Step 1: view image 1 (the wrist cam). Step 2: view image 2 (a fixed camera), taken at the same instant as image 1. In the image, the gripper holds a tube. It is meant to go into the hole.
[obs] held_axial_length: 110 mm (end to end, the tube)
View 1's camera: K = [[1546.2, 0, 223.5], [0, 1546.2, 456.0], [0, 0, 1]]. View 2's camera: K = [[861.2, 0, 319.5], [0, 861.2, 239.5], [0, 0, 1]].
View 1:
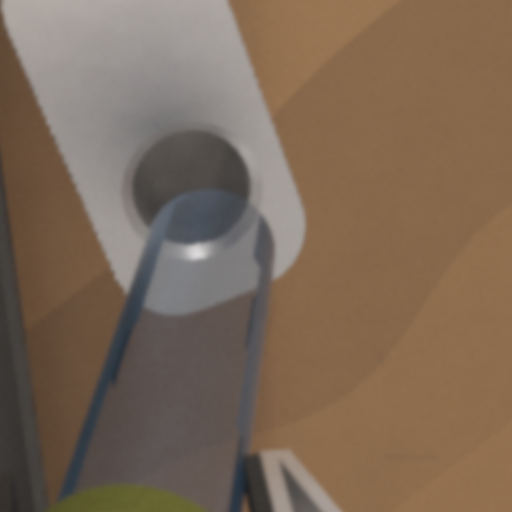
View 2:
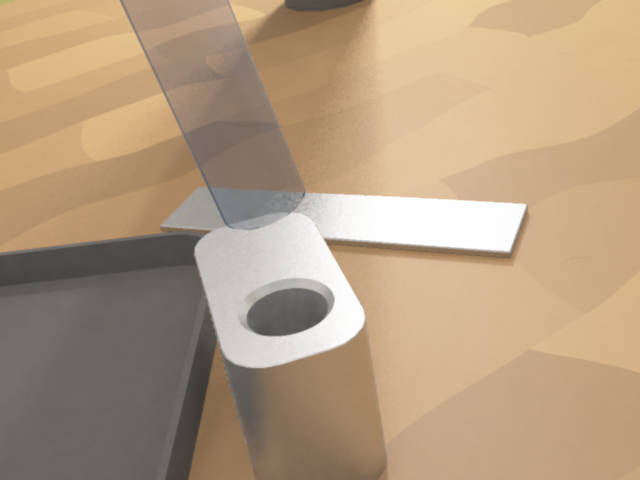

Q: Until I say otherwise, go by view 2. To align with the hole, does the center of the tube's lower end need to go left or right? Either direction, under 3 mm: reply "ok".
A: ok
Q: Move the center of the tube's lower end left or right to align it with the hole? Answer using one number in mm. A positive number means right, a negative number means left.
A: 0
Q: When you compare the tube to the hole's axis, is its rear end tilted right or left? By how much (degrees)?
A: left, 11°
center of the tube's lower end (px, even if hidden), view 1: (211, 249)
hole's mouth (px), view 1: (192, 192)
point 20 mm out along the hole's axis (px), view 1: (203, 228)
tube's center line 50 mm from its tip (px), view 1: (181, 377)
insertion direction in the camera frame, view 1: [-0.11, -0.46, 0.88]
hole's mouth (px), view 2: (286, 305)
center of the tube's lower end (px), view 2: (265, 207)
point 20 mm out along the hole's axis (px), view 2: (272, 241)
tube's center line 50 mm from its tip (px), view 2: (182, 17)
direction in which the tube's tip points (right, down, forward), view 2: [0.33, 0.81, 0.48]
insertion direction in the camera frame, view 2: [0.15, 0.85, 0.51]
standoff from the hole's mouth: 30 mm
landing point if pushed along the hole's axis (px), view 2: (286, 306)
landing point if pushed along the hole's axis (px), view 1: (193, 192)
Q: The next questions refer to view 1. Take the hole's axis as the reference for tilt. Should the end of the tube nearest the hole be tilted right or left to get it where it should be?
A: left
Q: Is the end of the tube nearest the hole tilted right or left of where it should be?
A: right
